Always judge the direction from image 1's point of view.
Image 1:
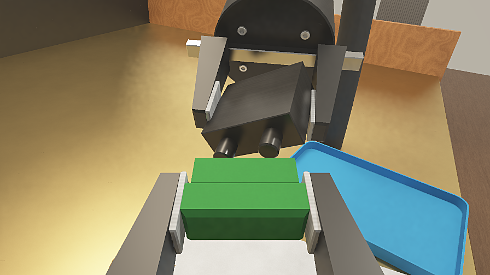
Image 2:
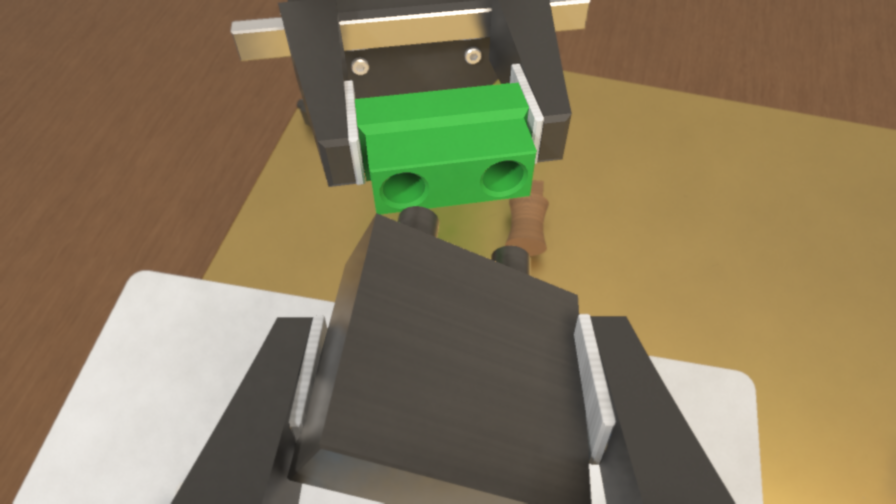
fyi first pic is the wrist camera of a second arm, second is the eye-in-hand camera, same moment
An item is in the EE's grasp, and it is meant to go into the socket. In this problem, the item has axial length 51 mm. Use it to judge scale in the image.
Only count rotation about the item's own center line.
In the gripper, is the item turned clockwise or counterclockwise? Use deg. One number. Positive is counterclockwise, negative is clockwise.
27
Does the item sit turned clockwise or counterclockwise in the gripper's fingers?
counterclockwise
